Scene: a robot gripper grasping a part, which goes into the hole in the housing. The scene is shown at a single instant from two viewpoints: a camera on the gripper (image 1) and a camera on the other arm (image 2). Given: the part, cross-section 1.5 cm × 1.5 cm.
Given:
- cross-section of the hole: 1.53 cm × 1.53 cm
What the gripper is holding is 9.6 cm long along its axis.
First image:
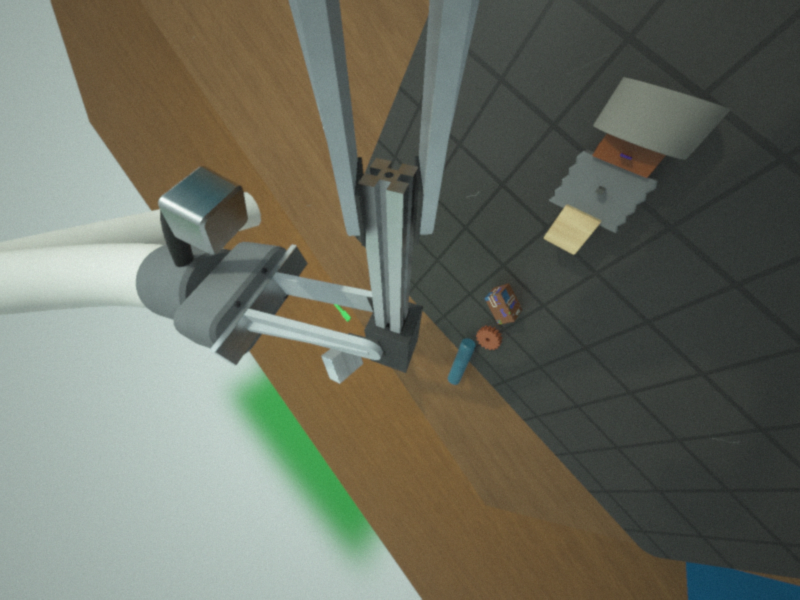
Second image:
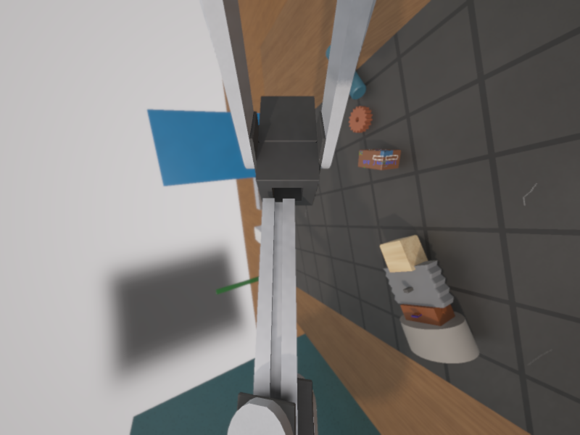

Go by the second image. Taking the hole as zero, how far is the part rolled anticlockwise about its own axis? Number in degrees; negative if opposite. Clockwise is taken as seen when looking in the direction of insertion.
0
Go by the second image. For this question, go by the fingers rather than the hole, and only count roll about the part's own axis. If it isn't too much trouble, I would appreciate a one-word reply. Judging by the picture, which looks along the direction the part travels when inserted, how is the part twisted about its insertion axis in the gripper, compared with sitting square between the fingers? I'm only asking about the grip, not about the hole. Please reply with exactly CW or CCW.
CW
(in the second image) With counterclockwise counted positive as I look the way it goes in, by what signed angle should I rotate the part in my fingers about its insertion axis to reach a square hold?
22°
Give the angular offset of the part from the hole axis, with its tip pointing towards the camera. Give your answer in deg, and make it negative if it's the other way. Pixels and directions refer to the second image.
0
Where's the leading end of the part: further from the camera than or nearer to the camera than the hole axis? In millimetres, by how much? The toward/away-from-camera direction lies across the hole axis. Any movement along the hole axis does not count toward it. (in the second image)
further, 0.2 mm
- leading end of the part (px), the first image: (392, 319)
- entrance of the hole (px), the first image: (394, 317)
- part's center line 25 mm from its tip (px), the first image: (391, 296)
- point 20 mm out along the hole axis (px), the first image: (394, 300)
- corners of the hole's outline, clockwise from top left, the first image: (387, 304), (409, 311), (401, 331), (378, 324)
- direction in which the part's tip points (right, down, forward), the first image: [0.00, 0.55, 0.83]
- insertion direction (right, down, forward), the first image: [0.00, 0.55, 0.83]
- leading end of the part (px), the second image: (279, 204)
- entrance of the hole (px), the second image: (287, 194)
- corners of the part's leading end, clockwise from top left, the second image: (262, 198), (294, 198), (293, 210), (265, 210)
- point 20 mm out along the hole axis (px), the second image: (287, 232)
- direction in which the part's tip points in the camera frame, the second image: [0.00, -0.93, 0.36]
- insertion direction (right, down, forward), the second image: [0.00, -0.93, 0.36]
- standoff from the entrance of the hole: 5.5 mm
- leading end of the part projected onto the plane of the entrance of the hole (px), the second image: (279, 194)
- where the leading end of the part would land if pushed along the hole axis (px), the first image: (392, 323)
